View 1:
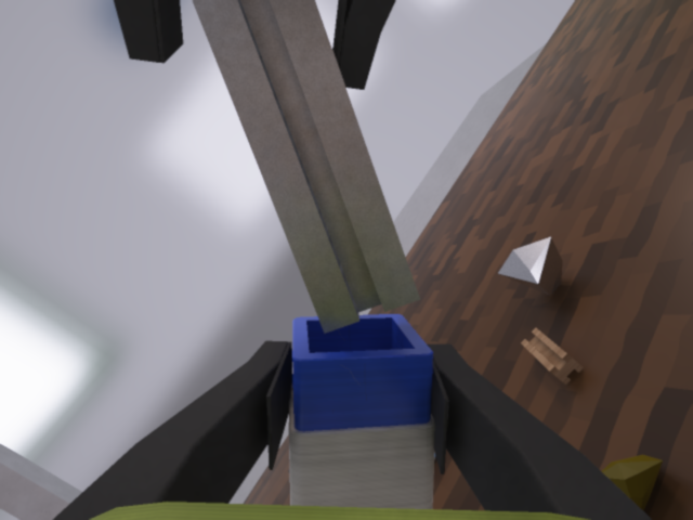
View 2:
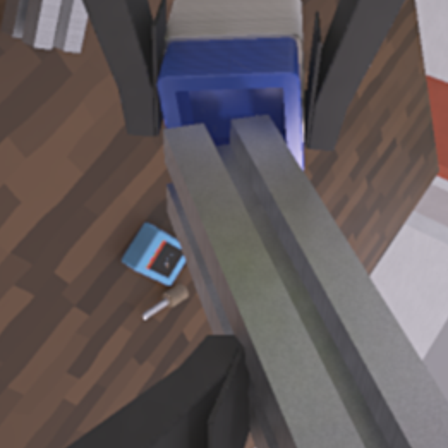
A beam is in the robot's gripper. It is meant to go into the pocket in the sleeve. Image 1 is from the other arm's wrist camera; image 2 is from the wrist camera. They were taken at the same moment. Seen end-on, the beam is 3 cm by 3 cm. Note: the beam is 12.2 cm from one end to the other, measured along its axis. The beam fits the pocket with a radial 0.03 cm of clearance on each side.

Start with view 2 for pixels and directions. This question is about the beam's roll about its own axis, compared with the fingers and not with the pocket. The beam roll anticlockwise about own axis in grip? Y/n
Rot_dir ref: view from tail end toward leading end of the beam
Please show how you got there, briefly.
Across its leading end, its midline runs from (165, 173) to (265, 156)
Square in the fingers, that would run from (166, 178) to (265, 151)
So it's rolled about 8° clockwise
Answer: no
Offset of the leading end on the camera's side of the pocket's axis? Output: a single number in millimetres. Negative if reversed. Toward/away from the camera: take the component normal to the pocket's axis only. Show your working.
View 2: leading end at (216, 164), pocket at (234, 133)
View 1: leading end at (369, 302), pocket at (355, 333)
Let g be the gap along the axis, d the offset away from view 2's camera, and s the offset to the right in view 2
s ≈ -4.3 mm
In view 2 it looks 9.5 mm out along the axis: 0.58 g + 0.81 d + 0.01 s = 9.5
In view 1 it looks 9.9 mm out along the axis: 0.95 g + 0.33 d + 0.02 s = 9.9
Solving: g = 8.5 mm, d = 5.7 mm
Answer: -5.7
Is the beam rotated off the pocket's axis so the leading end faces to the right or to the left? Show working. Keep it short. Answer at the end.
Leading end at (216, 164)
50 mm back along its center line: (275, 285)
If it were straight, that would be at (201, 294)
The difference has a component of 72.7 px to the right
At about 4.2 px/mm, that's 72.7 / 4.2 = 17.3 mm
Its tail end leans asin(17.3 / 50) = 20° that way, so its leading end points to the left
Answer: left
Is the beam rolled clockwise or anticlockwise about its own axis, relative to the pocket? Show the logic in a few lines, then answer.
Across its leading end, its midline runs from (165, 173) to (265, 156)
Matched to the pocket, that would run from (166, 178) to (265, 151)
So it's rolled about 7° clockwise
Answer: clockwise
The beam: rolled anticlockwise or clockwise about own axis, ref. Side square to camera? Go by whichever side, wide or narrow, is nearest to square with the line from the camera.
clockwise
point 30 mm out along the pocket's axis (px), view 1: (355, 239)
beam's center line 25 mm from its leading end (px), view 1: (343, 231)
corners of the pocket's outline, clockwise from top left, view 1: (306, 320), (391, 317), (415, 348), (309, 353)
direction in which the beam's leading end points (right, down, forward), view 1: [0.35, 0.92, 0.17]
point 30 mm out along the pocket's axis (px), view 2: (229, 199)
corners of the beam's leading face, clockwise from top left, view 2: (162, 129), (268, 114), (263, 195), (167, 212)
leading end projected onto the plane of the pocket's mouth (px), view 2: (218, 147)
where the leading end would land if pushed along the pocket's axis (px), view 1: (369, 327)
